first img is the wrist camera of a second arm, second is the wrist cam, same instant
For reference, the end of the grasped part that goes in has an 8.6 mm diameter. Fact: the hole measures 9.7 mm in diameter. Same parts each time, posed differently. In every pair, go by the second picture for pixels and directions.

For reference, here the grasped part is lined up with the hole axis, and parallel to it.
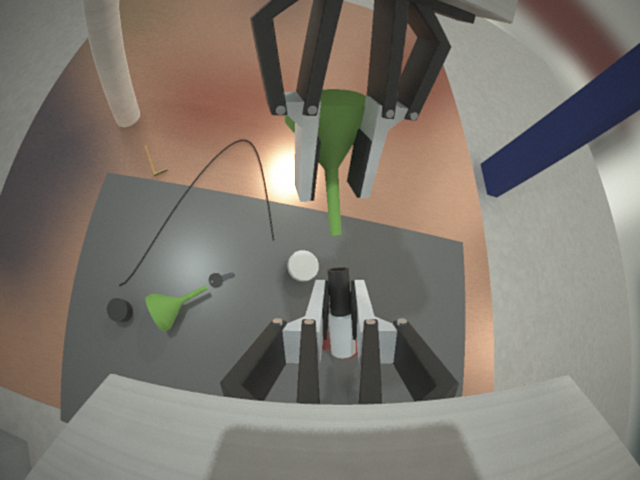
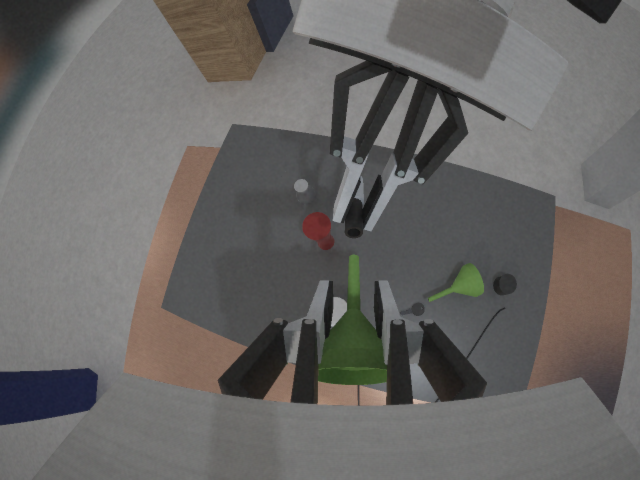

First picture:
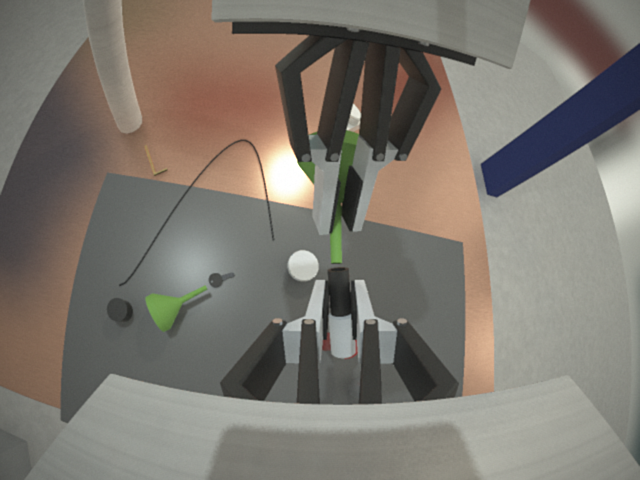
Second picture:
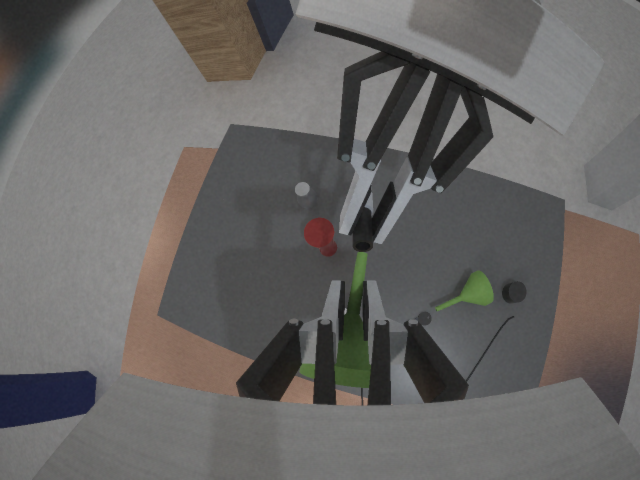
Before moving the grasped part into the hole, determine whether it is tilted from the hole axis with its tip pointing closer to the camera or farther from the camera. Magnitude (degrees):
closer, 18°

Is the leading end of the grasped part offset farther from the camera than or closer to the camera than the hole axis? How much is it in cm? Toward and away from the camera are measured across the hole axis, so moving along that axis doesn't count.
farther, 0.37 cm

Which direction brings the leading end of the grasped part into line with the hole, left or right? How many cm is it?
right, 0.04 cm
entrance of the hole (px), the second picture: (362, 246)
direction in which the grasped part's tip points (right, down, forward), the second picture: [0.17, -0.94, 0.29]

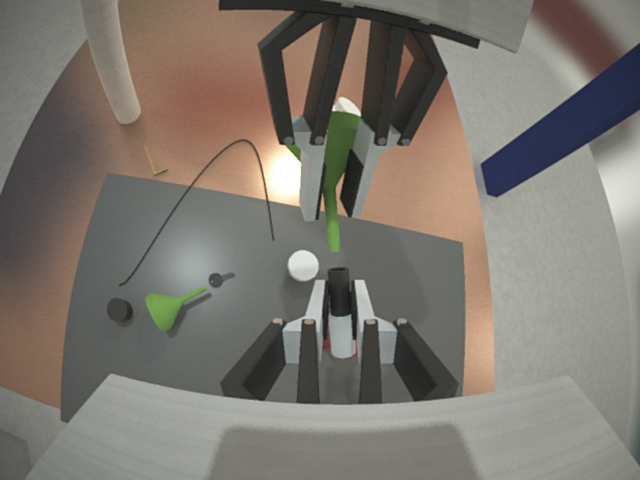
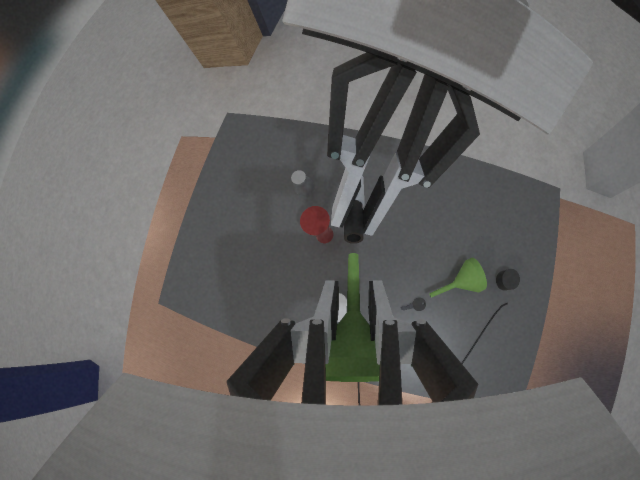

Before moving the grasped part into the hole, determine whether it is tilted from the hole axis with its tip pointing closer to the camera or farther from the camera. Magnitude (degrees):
closer, 4°

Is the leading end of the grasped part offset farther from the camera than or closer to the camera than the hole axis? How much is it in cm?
farther, 0.50 cm

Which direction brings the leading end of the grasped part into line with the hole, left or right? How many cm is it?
right, 0.03 cm
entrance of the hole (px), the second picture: (353, 238)
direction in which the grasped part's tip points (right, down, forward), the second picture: [0.03, -0.87, 0.49]
